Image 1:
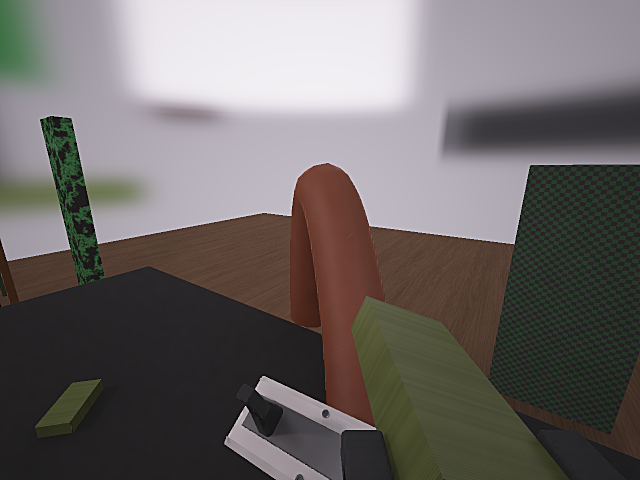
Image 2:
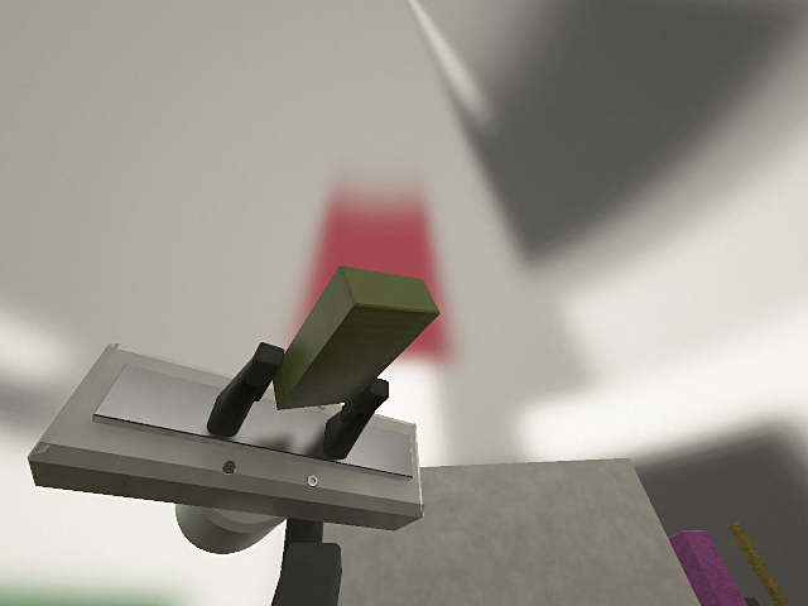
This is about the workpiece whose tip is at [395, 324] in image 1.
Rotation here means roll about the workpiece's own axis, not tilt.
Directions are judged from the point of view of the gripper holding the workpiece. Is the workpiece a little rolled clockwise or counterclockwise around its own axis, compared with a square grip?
clockwise
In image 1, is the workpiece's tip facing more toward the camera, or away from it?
away
